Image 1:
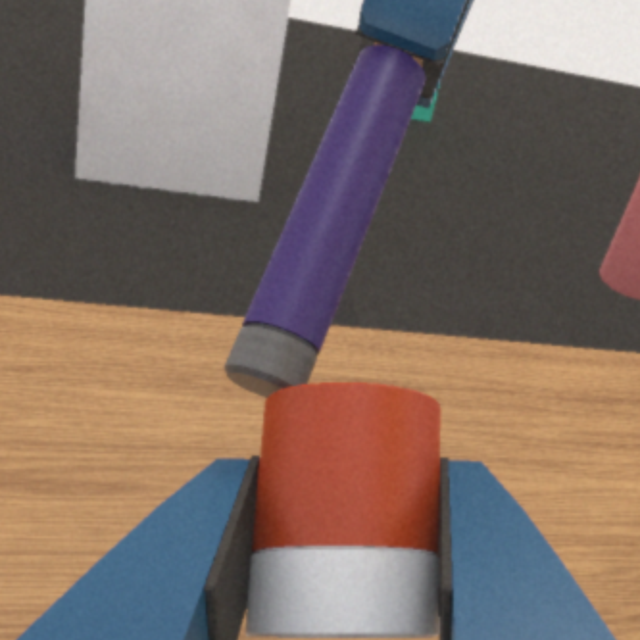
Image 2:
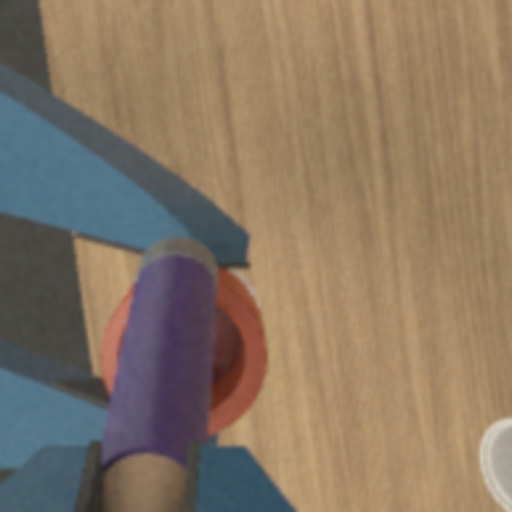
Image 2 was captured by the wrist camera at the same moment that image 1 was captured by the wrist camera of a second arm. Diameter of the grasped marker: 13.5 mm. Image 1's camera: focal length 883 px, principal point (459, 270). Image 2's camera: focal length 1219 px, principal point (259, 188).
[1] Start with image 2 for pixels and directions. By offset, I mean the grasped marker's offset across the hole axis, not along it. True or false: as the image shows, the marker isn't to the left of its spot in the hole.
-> False
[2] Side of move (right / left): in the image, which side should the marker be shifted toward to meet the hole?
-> Right
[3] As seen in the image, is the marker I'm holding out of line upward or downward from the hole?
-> upward
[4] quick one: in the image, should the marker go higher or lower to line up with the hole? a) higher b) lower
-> b
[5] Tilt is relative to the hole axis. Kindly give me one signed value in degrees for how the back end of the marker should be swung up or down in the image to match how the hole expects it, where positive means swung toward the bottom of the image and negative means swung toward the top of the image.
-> -16.9°
